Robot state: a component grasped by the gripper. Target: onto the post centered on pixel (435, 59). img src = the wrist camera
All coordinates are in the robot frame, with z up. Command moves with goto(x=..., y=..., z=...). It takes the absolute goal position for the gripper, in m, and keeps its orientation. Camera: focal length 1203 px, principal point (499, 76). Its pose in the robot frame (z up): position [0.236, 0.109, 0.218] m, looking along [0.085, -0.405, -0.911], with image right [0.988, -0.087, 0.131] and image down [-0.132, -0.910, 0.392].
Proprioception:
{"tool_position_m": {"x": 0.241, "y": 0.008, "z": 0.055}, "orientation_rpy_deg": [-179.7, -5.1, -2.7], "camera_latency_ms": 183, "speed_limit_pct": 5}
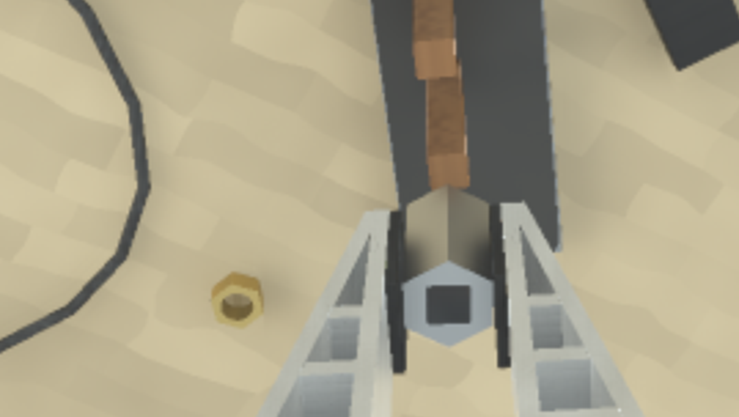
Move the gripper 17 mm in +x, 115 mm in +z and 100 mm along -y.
goto(x=0.258, y=-0.092, z=0.170)
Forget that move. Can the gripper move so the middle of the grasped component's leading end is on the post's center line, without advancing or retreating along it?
goto(x=0.242, y=0.037, z=0.055)
